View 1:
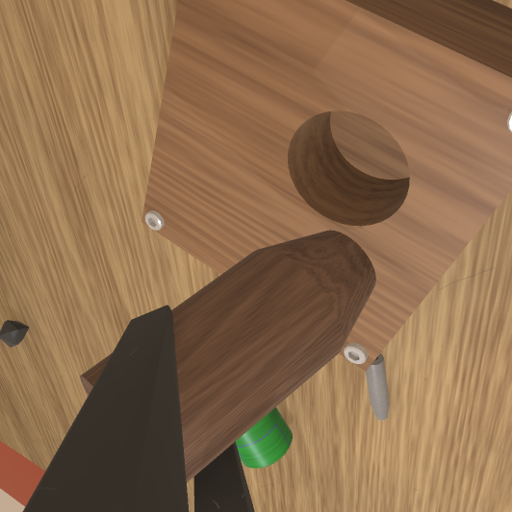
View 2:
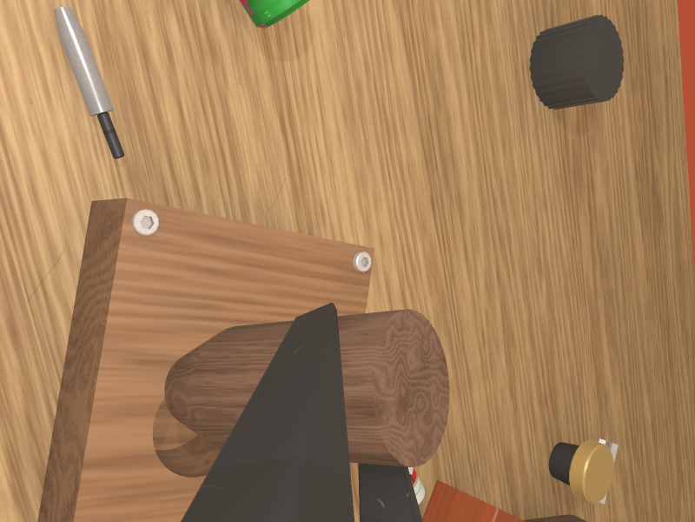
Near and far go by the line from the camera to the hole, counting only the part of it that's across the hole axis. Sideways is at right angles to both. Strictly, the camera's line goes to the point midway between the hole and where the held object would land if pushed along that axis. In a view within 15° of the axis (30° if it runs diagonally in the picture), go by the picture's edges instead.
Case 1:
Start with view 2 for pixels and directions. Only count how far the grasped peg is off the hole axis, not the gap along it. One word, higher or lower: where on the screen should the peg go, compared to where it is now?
lower

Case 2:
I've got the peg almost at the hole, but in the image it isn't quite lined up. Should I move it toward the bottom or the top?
bottom

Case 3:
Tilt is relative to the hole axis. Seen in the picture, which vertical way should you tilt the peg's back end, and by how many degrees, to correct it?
Down, 17.7°

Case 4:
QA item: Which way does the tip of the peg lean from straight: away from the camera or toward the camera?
The tip leans 6.8° toward the camera.

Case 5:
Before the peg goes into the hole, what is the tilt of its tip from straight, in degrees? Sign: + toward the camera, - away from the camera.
+6.8°

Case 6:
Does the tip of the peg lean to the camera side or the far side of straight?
It leans to the camera side, by 6.8°.

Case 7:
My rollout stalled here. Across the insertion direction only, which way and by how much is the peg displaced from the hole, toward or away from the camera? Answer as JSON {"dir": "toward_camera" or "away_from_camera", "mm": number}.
{"dir": "toward_camera", "mm": 16.6}

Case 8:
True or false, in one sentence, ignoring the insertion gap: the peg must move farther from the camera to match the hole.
True, it must move farther from the camera.
